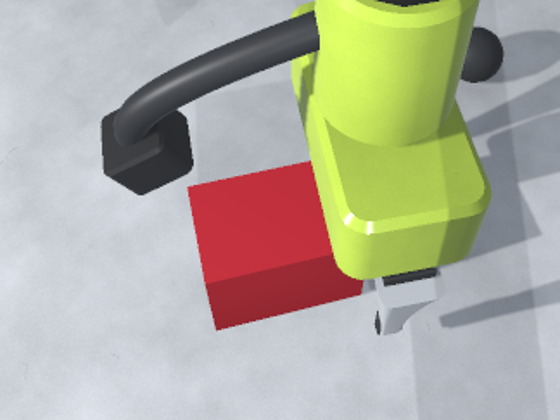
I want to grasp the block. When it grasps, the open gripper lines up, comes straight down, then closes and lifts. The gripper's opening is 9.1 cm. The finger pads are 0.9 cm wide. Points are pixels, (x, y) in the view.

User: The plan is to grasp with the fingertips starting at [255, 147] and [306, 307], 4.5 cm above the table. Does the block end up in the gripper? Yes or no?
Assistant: Yes
